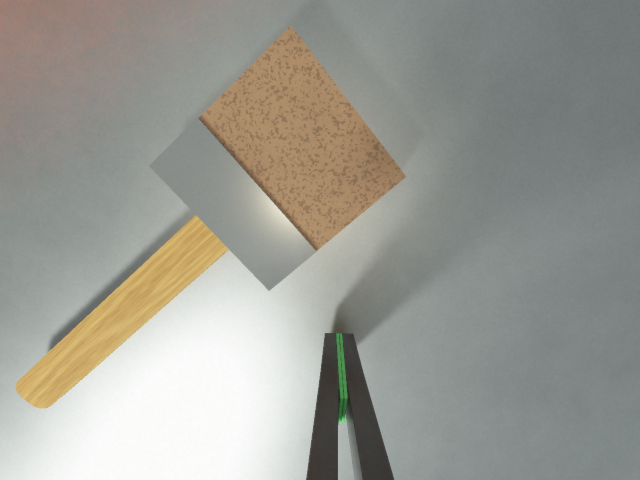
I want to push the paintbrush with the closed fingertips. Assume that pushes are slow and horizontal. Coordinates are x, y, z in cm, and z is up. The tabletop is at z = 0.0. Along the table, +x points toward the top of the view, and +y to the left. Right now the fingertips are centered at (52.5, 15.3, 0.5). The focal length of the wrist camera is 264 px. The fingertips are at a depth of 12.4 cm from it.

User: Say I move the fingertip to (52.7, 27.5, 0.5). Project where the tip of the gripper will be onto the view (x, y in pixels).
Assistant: (77, 342)

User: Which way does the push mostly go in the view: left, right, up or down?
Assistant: left

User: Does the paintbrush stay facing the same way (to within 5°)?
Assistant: No.
